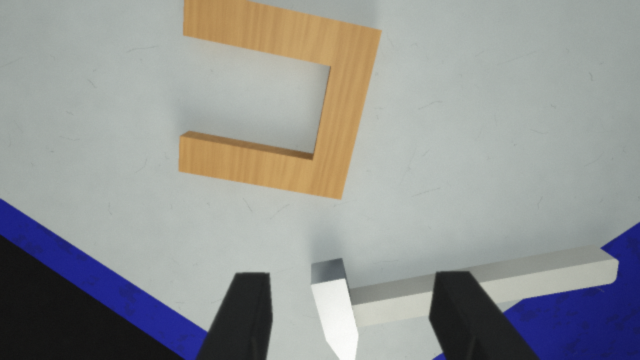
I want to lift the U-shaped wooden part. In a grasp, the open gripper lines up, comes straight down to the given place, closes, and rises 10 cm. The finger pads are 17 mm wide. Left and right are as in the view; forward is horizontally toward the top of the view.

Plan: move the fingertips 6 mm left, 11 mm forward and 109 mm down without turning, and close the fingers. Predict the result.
A finger hits the U-shaped wooden part on the way in.

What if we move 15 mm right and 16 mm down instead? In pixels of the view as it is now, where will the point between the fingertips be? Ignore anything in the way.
[392, 262]

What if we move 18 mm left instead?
[290, 296]

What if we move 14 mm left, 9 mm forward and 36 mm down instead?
[307, 211]

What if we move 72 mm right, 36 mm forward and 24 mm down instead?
[569, 152]

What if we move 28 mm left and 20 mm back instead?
[261, 346]

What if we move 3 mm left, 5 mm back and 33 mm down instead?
[334, 246]

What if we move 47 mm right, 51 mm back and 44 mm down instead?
[435, 314]
